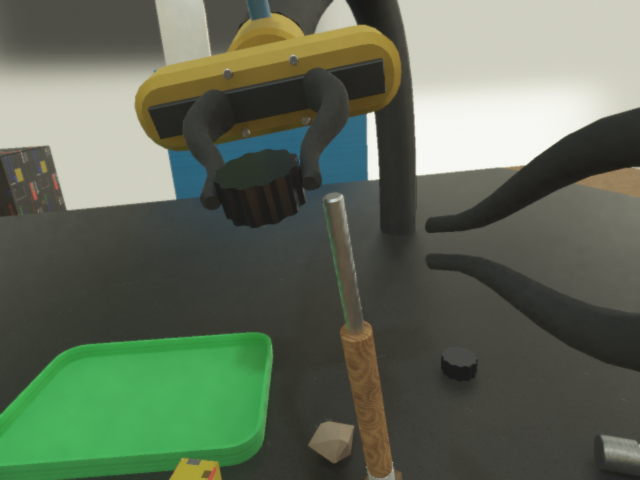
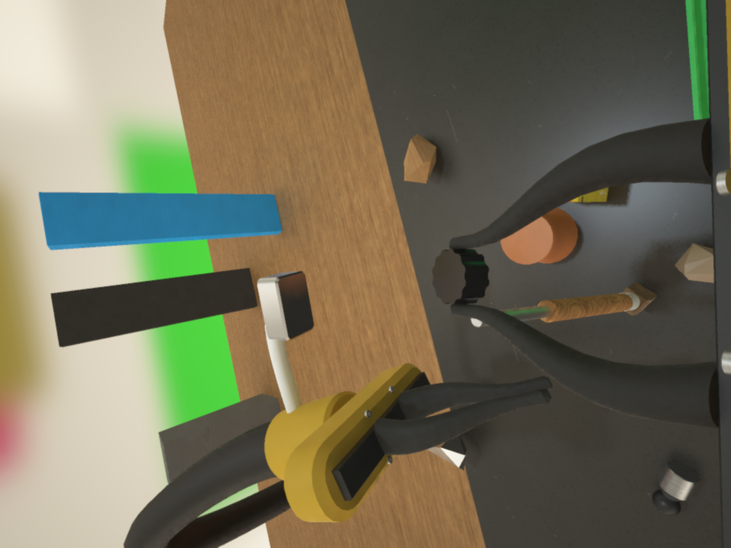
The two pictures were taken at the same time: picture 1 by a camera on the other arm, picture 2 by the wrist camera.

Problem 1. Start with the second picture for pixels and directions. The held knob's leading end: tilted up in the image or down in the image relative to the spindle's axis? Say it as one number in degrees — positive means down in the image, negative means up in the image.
1
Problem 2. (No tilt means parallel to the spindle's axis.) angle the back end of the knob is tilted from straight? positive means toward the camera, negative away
-7°
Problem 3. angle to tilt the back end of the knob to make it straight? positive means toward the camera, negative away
+7°
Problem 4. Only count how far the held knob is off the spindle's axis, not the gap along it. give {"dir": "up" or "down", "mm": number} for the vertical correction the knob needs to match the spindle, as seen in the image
{"dir": "down", "mm": 22.1}
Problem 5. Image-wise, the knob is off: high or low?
High
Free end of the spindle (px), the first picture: (332, 196)
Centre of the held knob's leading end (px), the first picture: (266, 204)
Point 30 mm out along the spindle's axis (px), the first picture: (316, 104)
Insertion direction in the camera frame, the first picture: [0.18, 0.87, 0.47]
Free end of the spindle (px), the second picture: (475, 319)
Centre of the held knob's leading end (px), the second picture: (470, 276)
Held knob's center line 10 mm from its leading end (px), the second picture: (453, 276)
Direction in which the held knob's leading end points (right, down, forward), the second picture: [0.93, -0.01, 0.37]
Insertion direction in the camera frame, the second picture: [0.88, -0.02, 0.48]
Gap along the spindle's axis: 1.9 mm
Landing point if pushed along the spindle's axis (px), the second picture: (472, 276)
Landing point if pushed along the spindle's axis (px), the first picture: (267, 209)
